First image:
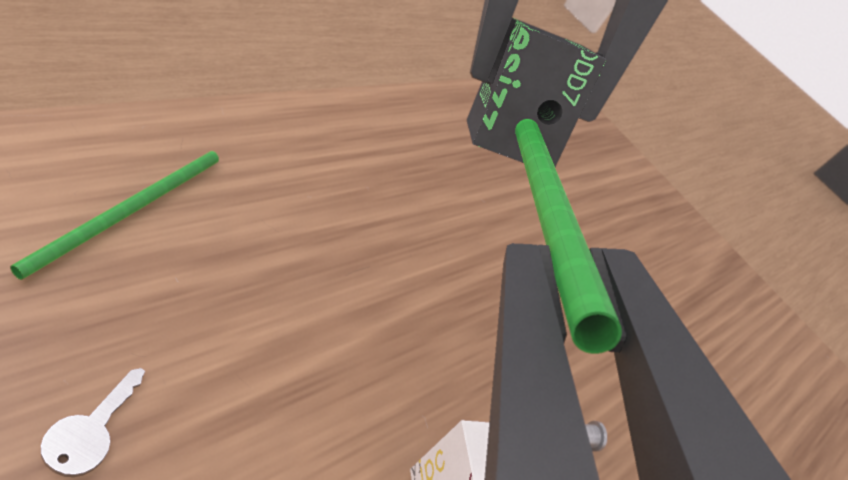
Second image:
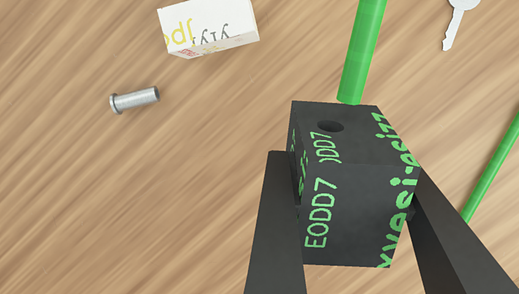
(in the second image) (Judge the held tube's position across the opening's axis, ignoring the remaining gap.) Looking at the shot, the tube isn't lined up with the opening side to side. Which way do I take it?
Left
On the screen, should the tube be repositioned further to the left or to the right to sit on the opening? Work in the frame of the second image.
It should be repositioned further to the left.
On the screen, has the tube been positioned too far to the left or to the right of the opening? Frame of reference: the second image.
It has been positioned too far to the right.
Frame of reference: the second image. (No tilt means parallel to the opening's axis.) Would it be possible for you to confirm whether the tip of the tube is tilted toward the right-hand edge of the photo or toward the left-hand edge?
It is tilted toward the left-hand edge.
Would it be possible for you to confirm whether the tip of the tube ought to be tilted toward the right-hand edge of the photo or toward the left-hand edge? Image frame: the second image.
It ought to be tilted toward the right-hand edge.
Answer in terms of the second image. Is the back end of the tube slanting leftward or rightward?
It slants rightward.
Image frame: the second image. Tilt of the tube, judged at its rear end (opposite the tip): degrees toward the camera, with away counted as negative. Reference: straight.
-2°
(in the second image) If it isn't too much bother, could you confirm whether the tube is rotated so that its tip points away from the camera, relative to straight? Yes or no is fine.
No
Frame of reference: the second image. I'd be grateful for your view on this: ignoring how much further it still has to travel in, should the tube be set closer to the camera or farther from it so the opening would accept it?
closer
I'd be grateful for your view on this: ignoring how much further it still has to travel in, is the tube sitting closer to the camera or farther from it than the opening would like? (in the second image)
farther
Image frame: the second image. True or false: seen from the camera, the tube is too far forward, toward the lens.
False
